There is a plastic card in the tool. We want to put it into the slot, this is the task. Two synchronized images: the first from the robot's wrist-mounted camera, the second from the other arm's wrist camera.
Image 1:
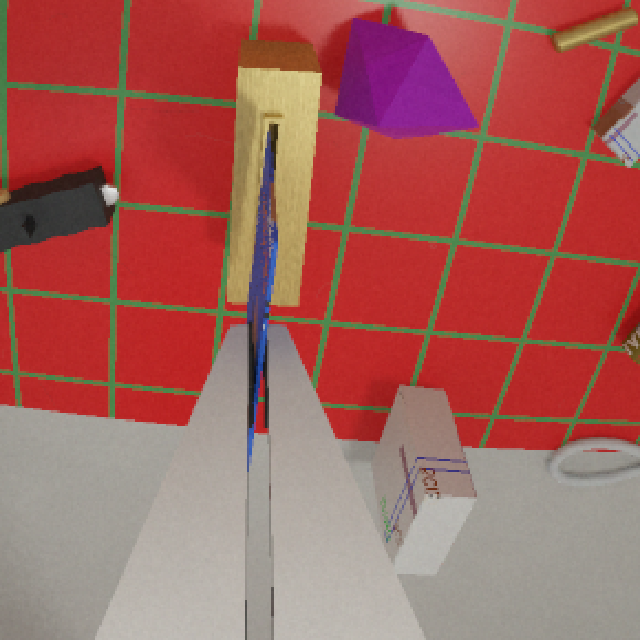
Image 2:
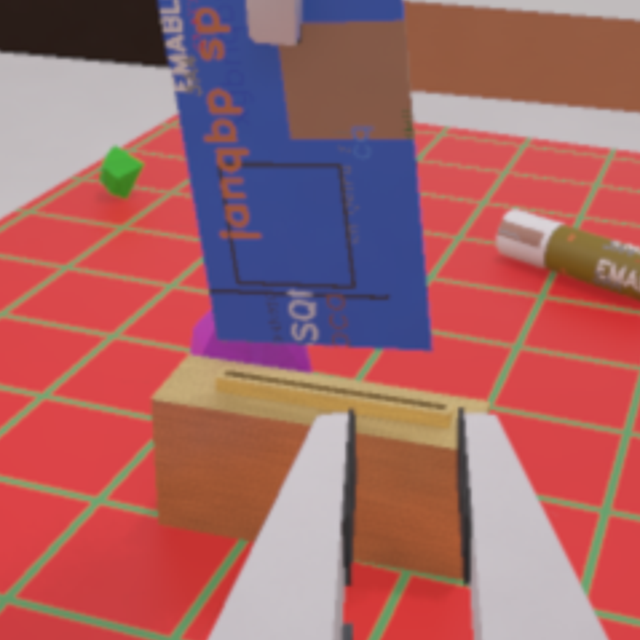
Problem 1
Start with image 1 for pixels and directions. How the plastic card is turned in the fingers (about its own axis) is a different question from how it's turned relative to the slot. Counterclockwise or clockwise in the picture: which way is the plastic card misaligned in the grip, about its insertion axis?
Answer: clockwise
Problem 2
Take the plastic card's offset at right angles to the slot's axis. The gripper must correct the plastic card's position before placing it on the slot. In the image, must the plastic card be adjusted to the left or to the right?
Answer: To the right
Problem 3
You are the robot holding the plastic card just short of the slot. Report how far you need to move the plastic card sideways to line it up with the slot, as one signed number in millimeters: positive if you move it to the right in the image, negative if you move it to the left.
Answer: +2.9 mm
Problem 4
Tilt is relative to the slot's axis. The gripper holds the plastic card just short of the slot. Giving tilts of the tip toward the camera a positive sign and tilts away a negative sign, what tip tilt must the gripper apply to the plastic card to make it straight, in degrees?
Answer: +8°
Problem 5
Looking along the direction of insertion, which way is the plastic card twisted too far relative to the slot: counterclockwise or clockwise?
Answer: clockwise
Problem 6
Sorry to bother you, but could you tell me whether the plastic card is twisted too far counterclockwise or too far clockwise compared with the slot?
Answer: Clockwise
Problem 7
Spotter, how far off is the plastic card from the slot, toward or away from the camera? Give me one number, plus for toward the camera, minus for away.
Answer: +2.3 mm
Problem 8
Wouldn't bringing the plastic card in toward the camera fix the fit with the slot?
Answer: No
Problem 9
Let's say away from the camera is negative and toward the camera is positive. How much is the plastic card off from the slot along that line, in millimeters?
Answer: +2.3 mm
